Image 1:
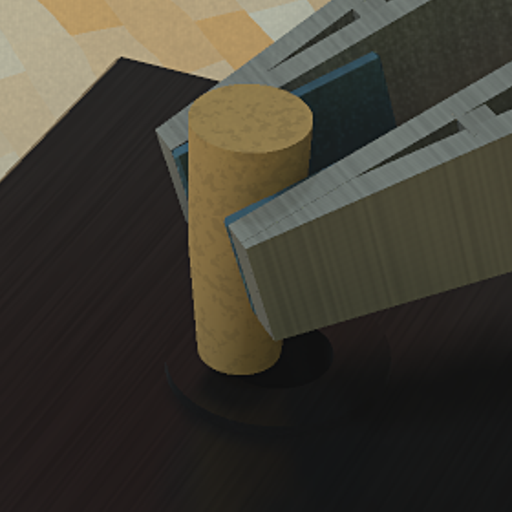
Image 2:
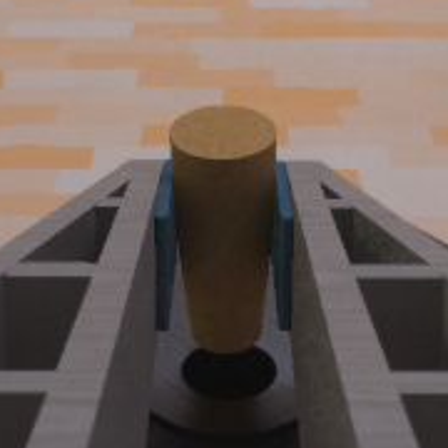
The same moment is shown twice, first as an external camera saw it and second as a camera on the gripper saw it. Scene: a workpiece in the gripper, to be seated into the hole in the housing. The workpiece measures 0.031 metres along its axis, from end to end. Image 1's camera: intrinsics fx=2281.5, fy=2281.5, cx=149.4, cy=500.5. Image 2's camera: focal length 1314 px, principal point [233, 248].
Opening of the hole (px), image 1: [277, 353]
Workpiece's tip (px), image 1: [239, 348]
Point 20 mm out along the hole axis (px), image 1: [280, 209]
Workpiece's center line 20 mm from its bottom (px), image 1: [246, 203]
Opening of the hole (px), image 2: [229, 369]
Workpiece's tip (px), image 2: [226, 331]
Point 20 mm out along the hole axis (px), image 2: [230, 242]
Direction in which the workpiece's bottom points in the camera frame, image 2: [0.01, 0.82, 0.57]
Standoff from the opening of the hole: 3 mm
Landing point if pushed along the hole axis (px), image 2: [226, 346]
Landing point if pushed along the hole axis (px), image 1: [239, 366]

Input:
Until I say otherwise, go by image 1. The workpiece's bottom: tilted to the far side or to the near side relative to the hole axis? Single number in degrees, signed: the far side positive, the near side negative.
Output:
0

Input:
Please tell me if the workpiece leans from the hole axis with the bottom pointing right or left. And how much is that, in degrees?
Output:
2 degrees left

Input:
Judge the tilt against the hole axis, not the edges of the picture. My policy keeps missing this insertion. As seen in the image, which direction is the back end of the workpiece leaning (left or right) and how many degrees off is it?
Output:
Right, 2 degrees

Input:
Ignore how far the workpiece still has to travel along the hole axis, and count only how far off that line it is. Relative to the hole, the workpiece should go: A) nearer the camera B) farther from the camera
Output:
B

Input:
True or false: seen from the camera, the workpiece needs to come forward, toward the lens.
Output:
False

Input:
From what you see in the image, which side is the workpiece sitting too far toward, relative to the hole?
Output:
The left

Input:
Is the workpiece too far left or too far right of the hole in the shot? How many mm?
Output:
Left, 4 mm

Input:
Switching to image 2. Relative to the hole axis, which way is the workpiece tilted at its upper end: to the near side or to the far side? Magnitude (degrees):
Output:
2 degrees to the near side

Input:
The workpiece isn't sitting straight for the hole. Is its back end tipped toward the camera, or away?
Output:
Toward
